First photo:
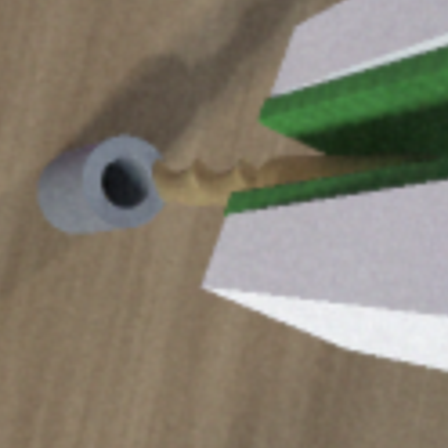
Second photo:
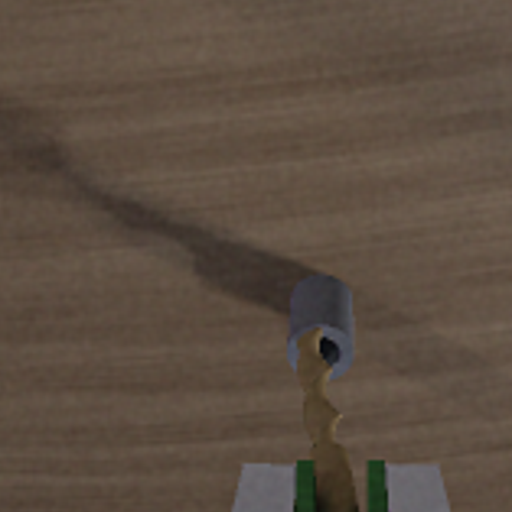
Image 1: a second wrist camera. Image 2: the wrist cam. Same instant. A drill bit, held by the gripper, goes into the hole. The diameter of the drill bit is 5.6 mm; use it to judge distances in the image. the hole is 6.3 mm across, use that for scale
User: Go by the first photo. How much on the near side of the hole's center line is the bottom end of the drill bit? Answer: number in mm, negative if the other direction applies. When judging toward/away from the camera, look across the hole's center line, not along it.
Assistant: -4

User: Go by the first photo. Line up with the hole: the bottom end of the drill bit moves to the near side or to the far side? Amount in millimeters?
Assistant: near side, 4 mm

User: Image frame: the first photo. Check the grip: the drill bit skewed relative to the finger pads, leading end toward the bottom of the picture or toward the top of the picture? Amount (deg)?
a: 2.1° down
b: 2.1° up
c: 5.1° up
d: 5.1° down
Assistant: c

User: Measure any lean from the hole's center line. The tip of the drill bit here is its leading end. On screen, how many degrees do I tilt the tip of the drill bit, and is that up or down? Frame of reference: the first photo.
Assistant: 4.1°, down

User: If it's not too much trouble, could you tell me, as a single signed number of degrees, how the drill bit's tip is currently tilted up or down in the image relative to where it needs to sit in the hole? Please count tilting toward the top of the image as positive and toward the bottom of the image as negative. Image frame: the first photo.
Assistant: +4.1°

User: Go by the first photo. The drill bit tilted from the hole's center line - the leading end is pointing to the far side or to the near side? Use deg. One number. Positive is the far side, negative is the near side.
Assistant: 3.1

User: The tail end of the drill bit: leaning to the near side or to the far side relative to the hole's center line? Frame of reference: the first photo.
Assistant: near side
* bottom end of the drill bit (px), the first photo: [163, 180]
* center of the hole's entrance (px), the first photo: [126, 182]
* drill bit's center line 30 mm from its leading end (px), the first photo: [257, 183]
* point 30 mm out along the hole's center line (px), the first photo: [223, 161]
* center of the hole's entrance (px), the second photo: [320, 353]
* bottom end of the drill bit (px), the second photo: [309, 337]
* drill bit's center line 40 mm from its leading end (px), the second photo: [331, 472]
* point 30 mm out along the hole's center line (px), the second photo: [318, 449]
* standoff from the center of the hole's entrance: 1 mm
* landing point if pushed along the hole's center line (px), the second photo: [310, 333]
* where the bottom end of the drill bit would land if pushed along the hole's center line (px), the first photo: [158, 181]

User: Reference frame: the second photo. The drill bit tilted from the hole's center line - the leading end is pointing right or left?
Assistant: left

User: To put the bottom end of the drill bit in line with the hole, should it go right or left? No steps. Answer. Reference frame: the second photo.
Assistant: right

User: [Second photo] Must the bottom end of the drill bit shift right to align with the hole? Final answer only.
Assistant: yes
